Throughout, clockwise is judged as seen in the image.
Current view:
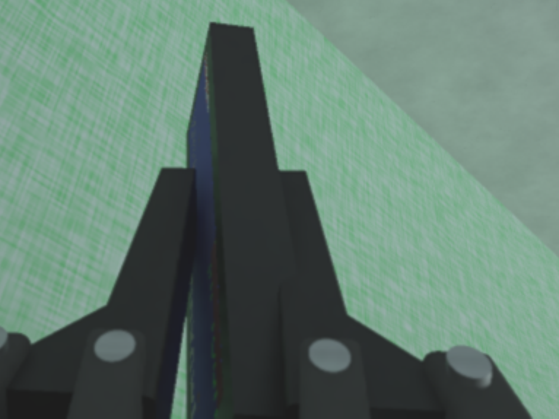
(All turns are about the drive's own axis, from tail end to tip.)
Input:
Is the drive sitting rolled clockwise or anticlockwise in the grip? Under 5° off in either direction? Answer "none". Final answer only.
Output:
clockwise

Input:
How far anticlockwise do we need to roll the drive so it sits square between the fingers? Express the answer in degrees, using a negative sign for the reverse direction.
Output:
12
